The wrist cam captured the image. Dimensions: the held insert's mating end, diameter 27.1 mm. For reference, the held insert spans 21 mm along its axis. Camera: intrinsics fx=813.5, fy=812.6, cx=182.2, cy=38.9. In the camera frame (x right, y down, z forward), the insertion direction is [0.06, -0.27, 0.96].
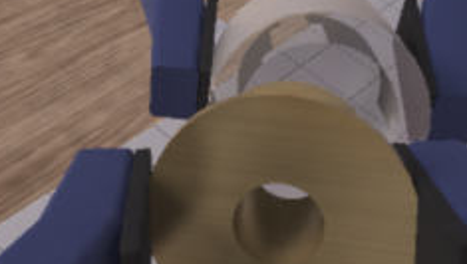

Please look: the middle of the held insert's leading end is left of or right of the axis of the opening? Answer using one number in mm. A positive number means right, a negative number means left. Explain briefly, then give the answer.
Leading end at [289, 162], opening at [318, 118]
Gap along the axis ≈ 15.9 mm
Pushed straight in, it lands at [283, 125]
Its miss has a component of 35.1 px left
Scale that way ≈ 5.74 px/mm
Offset = 35.1 / 5.74 = 6.1 mm
Answer: -6.1
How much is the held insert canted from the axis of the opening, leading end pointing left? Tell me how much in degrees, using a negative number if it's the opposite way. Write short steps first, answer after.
Leading end at [289, 162]
20 mm back along its center line: [279, 221]
If it were straight, that would be at [299, 225]
The difference has a component of 19.3 px left
At about 7.51 px/mm, that's 19.3 / 7.51 = 2.6 mm
Its tail end leans asin(2.6 / 20) = 7° that way, so its leading end points right
Answer: -7
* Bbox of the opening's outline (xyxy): [238, 42, 399, 191]
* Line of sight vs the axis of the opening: 22°
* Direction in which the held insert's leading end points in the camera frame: [0.20, -0.25, 0.95]
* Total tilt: 8°
